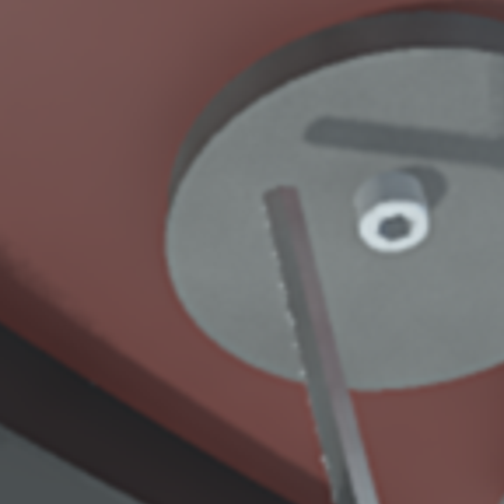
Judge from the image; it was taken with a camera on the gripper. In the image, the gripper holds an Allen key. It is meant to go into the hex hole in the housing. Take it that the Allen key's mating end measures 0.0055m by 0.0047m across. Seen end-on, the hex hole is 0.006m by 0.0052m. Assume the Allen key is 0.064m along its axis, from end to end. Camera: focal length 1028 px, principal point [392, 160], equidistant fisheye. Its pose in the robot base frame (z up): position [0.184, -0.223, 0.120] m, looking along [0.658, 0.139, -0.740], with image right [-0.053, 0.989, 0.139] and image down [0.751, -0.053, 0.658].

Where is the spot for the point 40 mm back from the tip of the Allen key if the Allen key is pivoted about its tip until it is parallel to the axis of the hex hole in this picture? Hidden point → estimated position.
[304, 447]
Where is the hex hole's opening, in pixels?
[395, 228]
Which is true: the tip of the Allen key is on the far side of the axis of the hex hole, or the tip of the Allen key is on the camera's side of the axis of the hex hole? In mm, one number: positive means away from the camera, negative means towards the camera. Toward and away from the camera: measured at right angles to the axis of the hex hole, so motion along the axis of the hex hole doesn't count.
-14
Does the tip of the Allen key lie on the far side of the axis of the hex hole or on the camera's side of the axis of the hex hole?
camera's side
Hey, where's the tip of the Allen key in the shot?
[279, 193]
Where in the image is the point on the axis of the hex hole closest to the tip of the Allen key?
[399, 246]
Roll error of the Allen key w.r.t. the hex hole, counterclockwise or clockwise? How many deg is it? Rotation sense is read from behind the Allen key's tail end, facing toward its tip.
Can't tell exactly from this view: somewhere between 5° counterclockwise and 37° counterclockwise. I'd look again from closer, or from another side.
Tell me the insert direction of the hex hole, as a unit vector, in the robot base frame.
[0.00, 0.00, -1.00]
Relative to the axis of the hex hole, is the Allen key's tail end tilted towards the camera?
no
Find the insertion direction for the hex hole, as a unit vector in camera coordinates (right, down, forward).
[-0.14, -0.66, 0.74]
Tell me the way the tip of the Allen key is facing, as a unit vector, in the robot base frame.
[-0.33, -0.14, -0.93]
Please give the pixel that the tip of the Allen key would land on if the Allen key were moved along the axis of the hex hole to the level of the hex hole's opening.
[278, 174]
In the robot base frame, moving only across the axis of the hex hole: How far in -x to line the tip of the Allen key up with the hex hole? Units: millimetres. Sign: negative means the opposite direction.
-12
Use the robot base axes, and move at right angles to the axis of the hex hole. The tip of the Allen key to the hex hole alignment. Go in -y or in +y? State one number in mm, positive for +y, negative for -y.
17
